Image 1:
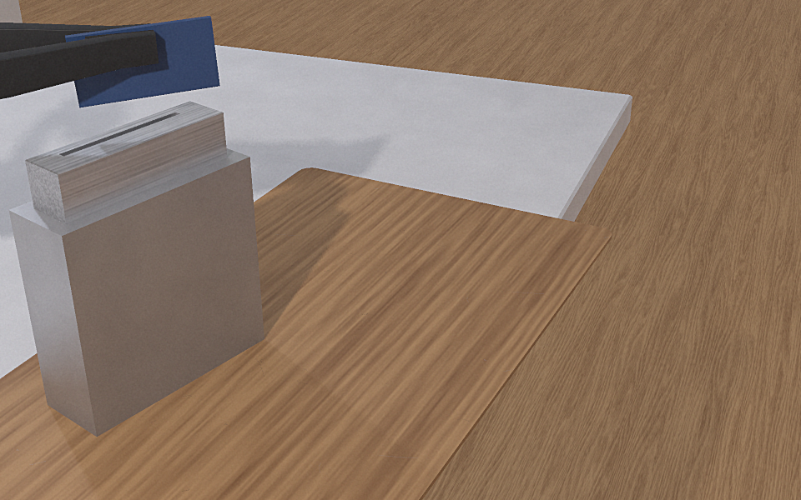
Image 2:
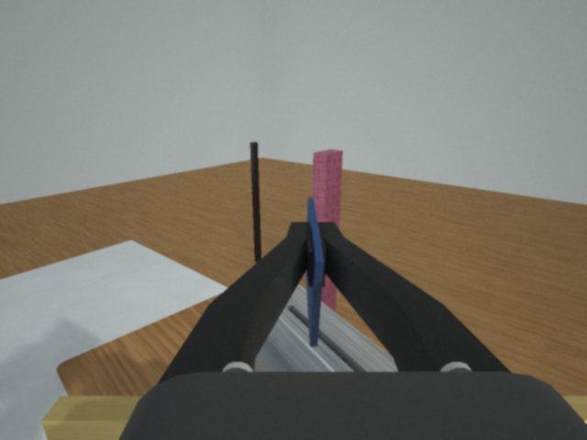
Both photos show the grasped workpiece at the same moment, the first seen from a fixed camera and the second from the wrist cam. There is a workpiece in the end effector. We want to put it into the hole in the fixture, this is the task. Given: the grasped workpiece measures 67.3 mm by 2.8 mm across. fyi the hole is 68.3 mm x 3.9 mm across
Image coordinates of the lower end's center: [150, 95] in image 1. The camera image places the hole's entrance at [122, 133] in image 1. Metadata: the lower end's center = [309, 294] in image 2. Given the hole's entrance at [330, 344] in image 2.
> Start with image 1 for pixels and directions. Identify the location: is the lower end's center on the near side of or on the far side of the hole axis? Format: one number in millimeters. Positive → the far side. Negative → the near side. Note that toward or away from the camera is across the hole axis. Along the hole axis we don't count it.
9

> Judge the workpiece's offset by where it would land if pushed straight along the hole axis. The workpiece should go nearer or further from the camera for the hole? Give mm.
Nearer, 9 mm.

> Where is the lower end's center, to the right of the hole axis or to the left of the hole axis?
Right

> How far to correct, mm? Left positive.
16 mm

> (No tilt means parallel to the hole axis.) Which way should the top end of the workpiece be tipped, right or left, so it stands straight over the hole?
It should be tipped right.

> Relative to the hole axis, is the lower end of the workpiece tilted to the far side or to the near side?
Far side

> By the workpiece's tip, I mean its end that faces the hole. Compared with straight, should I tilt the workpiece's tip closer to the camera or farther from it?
Closer to the camera.

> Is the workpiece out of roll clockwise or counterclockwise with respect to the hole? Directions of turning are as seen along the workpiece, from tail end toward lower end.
Clockwise

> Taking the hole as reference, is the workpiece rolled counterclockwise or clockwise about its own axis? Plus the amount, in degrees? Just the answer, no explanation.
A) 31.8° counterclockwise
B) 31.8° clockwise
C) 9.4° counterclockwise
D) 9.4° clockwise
B
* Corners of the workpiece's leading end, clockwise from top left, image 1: [79, 105], [218, 84], [219, 86], [79, 108]
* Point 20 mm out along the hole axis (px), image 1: [116, 93]
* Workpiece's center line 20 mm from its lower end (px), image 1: [144, 56]
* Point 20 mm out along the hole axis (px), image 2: [332, 302]
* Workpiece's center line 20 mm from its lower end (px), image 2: [312, 254]
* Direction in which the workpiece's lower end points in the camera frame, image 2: [-0.04, 0.93, 0.37]
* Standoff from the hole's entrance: 14 mm
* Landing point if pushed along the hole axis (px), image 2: [309, 321]
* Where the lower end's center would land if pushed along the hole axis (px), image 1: [153, 123]

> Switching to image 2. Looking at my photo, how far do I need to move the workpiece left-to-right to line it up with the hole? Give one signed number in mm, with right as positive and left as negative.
+10 mm
